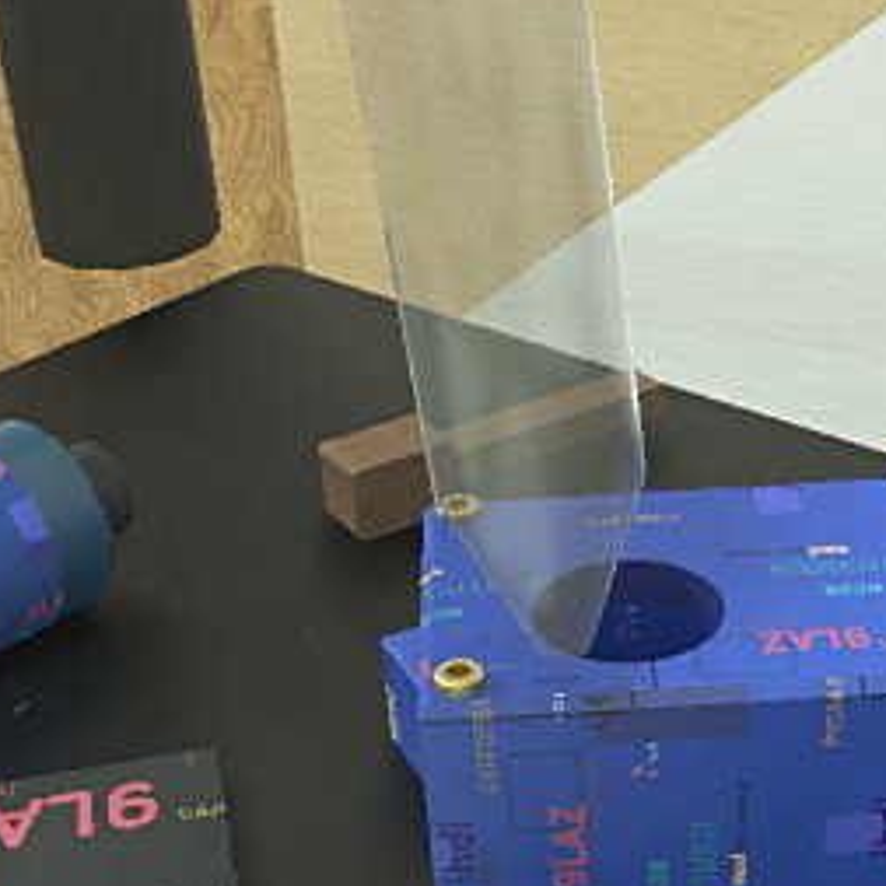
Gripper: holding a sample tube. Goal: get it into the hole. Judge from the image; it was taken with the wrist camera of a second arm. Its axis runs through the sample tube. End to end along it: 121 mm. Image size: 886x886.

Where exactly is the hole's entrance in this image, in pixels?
[628, 609]
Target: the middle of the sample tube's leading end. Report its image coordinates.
[566, 647]
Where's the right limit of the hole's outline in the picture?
[725, 606]
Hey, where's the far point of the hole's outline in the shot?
[625, 560]
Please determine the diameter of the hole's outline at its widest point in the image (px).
194 px
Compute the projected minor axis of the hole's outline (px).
103 px
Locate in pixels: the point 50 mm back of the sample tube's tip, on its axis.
[507, 272]
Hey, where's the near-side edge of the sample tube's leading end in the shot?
[565, 660]
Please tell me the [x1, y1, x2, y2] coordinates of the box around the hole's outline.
[531, 560, 725, 663]
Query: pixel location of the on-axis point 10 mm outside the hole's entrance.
[626, 547]
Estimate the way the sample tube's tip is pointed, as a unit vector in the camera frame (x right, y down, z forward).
[0.13, 0.85, 0.50]
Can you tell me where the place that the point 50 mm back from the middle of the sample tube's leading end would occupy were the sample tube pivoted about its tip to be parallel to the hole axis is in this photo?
[549, 280]
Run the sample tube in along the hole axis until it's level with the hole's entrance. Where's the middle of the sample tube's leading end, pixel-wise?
[567, 681]
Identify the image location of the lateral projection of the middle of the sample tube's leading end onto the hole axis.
[627, 577]
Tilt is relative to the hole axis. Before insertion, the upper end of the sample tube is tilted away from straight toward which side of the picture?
Left
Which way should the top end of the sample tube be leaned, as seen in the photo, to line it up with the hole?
Right
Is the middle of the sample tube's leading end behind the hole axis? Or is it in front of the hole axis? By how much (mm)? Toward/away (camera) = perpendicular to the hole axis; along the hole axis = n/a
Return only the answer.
in front, 17 mm
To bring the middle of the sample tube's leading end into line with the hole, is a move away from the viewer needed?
yes
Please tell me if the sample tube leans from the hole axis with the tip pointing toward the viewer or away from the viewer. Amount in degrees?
toward, 4°
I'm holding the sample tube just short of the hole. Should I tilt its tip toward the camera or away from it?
Away from the camera.
